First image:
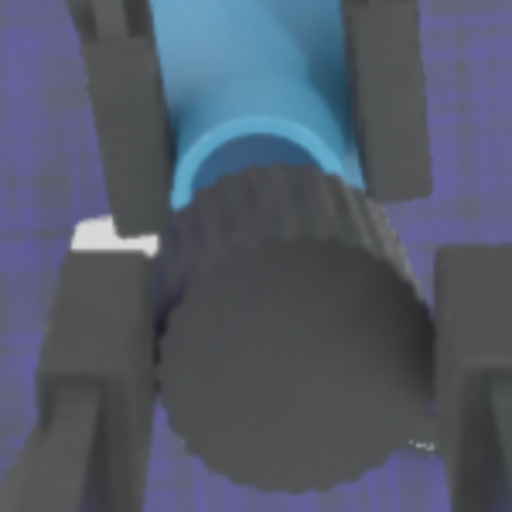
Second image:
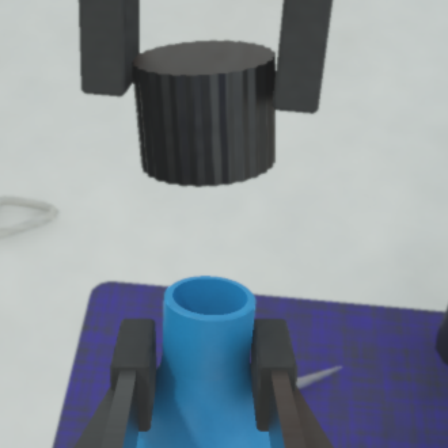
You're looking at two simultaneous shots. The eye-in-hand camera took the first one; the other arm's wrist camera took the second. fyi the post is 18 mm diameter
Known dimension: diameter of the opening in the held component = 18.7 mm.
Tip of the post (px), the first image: [260, 201]
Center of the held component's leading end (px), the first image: [276, 286]
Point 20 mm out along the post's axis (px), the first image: [259, 278]
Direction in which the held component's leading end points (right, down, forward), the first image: [-0.12, -0.45, 0.89]
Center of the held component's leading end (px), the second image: [208, 162]
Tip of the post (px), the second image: [210, 296]
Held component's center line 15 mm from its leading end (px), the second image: [204, 73]
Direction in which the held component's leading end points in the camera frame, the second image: [0.05, 0.83, 0.55]
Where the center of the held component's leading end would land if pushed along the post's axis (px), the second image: [199, 301]
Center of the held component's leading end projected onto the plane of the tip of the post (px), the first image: [277, 177]
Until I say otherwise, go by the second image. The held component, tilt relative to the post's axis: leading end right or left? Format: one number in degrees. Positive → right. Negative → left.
6
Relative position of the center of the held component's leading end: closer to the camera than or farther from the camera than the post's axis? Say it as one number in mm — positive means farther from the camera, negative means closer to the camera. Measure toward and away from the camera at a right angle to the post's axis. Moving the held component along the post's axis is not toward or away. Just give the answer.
-2
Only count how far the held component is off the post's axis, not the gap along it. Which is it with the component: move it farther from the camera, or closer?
Move it farther from the camera, 2 mm.
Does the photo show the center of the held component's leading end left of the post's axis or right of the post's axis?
Left
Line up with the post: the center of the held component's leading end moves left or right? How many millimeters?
Right, 2 mm
